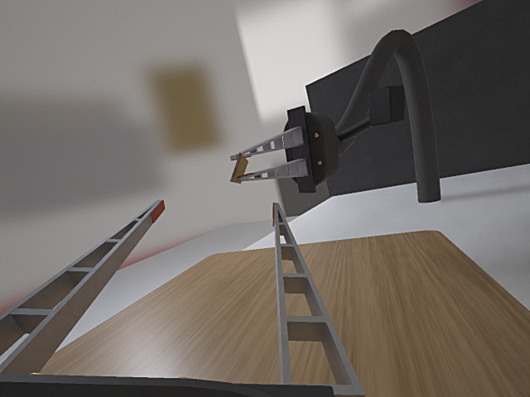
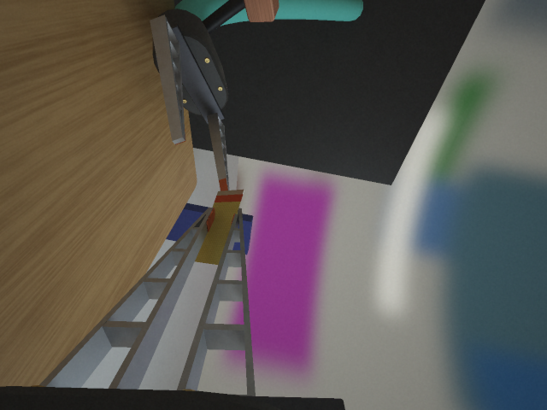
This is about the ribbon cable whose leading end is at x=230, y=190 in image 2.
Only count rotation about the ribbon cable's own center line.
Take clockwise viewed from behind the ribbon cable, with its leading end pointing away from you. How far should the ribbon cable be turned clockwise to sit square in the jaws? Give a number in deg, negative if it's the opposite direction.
28.9
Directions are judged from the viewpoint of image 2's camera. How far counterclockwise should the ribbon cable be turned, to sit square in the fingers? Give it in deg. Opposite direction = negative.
-28.9
